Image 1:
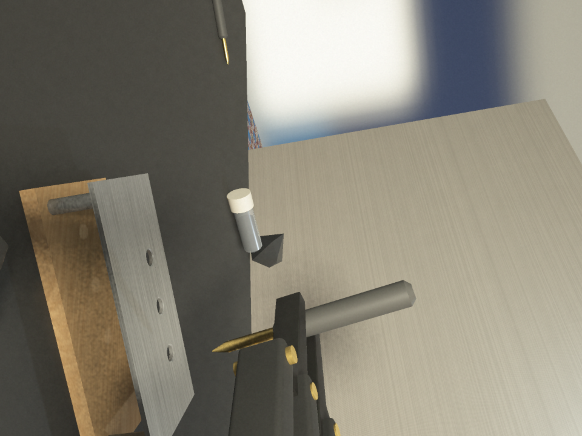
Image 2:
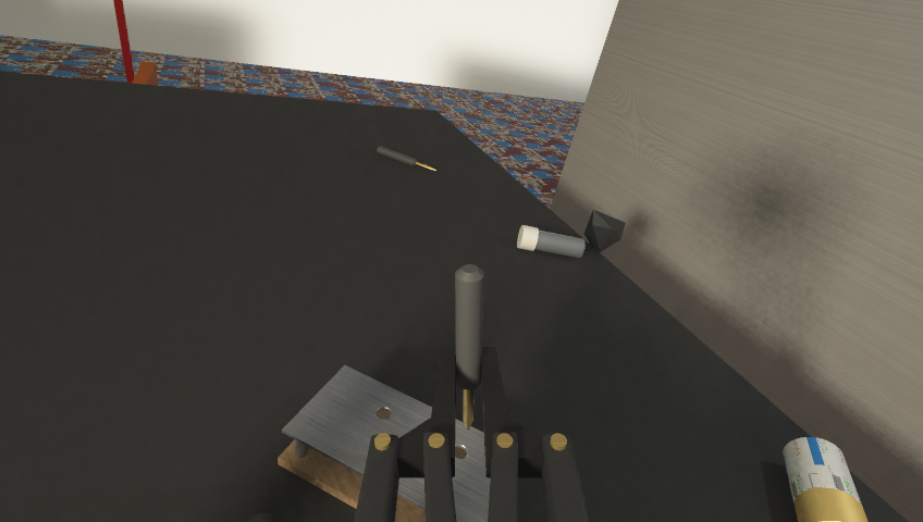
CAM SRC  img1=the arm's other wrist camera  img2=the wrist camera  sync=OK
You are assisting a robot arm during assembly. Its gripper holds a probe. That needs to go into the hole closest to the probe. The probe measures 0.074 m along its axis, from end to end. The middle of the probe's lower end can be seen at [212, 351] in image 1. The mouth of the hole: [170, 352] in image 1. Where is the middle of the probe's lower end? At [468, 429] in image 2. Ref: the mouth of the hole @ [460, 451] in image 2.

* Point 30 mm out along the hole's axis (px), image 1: [249, 342]
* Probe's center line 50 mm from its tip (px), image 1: [343, 312]
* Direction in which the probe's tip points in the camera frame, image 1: [-0.93, 0.32, 0.19]
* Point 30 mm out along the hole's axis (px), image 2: [475, 402]
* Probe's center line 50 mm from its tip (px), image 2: [469, 330]
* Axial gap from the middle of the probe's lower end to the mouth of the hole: 16 mm
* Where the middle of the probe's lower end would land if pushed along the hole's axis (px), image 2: [459, 455]
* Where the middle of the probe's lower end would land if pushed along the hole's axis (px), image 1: [169, 356]
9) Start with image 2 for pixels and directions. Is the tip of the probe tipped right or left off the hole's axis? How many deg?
Right, 11°
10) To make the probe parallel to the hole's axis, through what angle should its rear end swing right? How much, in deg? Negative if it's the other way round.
11
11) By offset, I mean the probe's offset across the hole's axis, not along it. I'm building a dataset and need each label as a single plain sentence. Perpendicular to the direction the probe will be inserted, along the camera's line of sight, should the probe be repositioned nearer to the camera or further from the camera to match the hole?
It should be repositioned further from the camera.
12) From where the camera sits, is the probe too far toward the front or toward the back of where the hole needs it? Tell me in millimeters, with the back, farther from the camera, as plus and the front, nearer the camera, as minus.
-2 mm
